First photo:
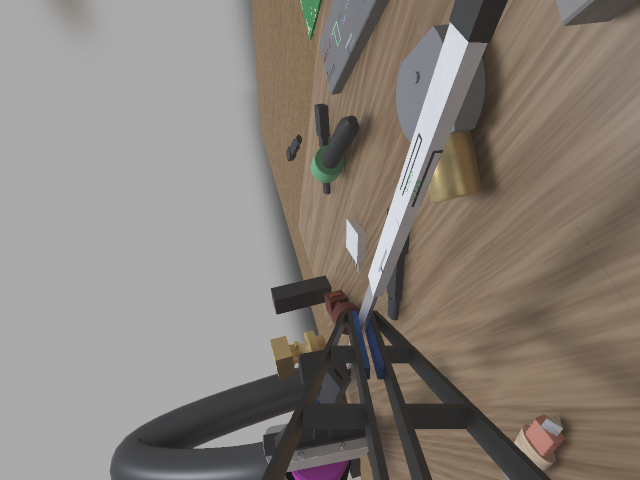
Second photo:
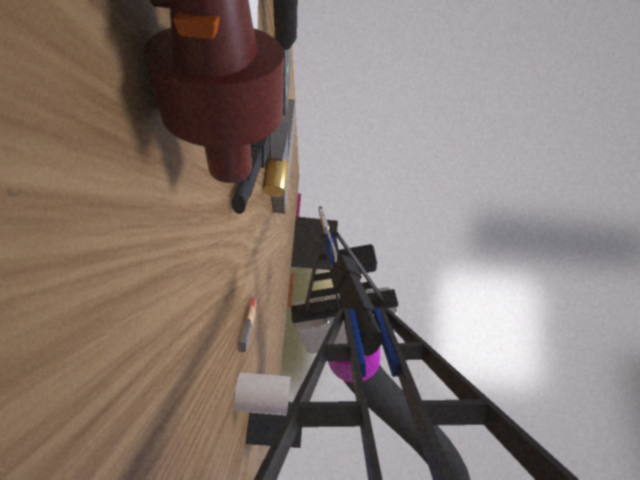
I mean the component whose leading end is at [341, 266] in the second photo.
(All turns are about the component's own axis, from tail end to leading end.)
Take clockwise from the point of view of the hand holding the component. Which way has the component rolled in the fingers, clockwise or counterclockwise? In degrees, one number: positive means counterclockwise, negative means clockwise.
-29
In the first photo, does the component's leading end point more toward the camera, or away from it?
toward
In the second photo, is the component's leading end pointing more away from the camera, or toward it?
away
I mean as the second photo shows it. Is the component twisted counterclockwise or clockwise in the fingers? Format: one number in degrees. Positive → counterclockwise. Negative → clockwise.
-29
